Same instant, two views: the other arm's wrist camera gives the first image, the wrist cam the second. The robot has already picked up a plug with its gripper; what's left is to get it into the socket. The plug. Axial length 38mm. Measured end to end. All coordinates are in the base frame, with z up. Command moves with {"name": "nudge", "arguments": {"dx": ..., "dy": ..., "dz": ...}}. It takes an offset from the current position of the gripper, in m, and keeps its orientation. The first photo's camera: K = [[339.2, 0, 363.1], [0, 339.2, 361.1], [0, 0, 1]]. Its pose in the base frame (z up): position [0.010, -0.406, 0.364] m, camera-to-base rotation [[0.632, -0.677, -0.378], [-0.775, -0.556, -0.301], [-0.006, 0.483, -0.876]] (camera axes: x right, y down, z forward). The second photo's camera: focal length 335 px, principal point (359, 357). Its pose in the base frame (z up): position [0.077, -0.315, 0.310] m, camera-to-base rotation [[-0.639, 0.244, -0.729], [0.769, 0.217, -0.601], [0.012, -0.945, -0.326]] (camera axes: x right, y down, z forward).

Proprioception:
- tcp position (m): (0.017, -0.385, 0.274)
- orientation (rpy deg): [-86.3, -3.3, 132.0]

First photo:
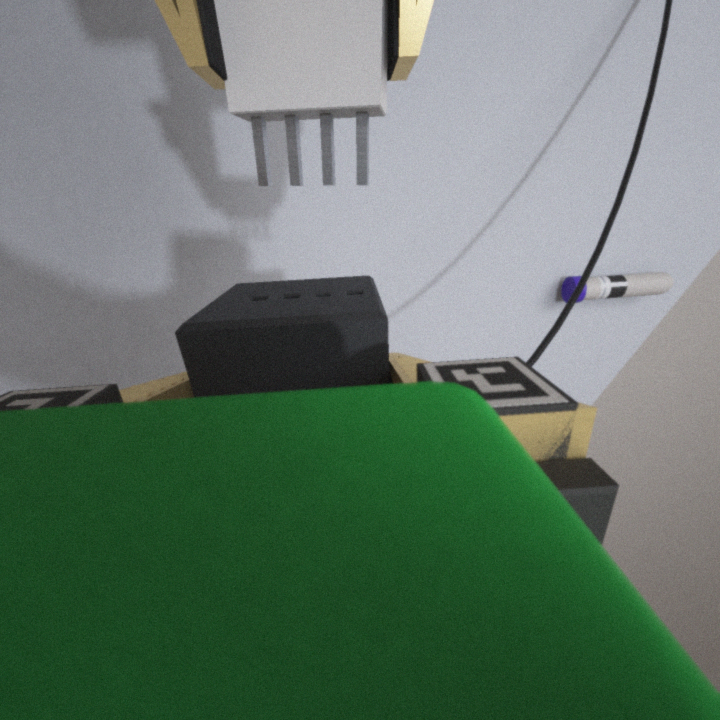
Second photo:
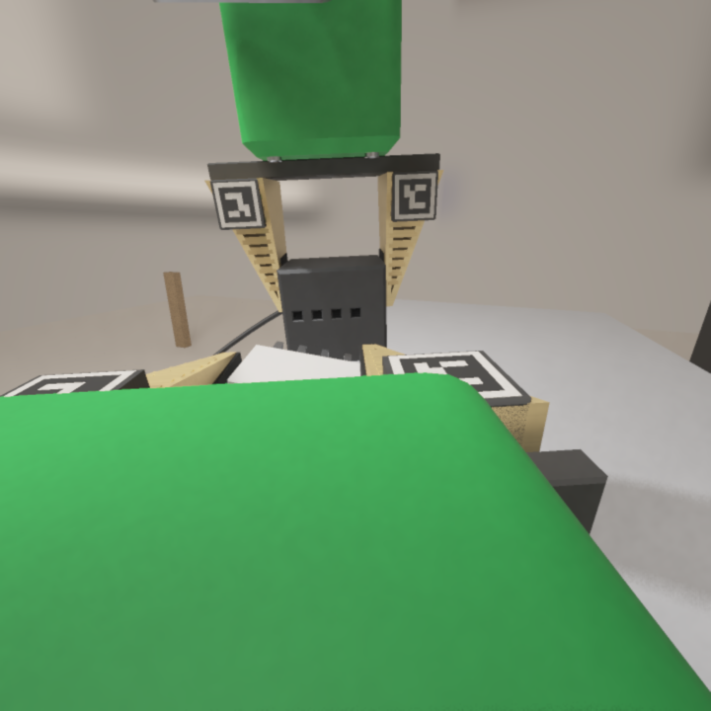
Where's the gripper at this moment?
(0.017, -0.385, 0.274)
